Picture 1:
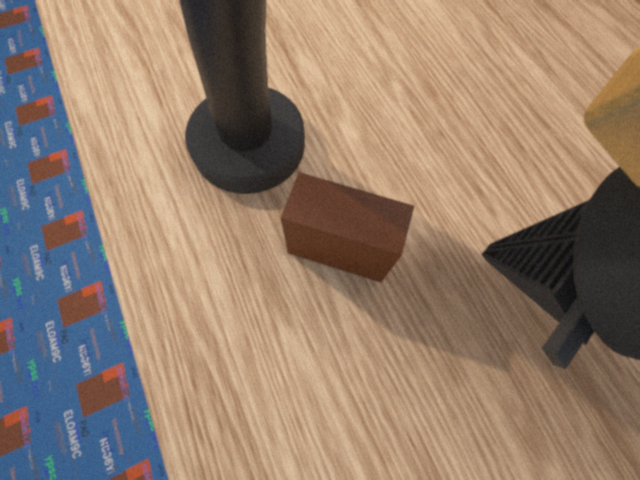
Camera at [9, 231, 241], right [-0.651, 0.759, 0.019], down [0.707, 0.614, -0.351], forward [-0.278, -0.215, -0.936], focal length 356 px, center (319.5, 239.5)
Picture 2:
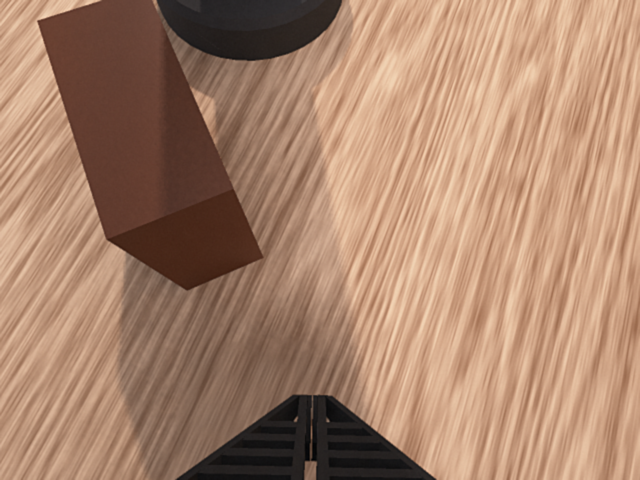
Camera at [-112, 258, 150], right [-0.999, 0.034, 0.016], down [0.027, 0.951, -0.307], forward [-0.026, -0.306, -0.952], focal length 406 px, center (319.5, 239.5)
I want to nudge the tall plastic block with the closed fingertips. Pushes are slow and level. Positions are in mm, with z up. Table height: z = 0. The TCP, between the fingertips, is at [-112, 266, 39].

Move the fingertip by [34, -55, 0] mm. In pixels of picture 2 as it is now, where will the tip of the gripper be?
[192, 207]

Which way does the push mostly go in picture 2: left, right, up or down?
up

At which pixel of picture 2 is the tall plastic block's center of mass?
[169, 159]

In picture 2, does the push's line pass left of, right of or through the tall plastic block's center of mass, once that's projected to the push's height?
Through it

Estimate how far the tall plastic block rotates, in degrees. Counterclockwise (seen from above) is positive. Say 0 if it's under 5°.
0

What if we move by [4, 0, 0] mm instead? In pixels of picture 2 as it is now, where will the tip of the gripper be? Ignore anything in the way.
[296, 404]
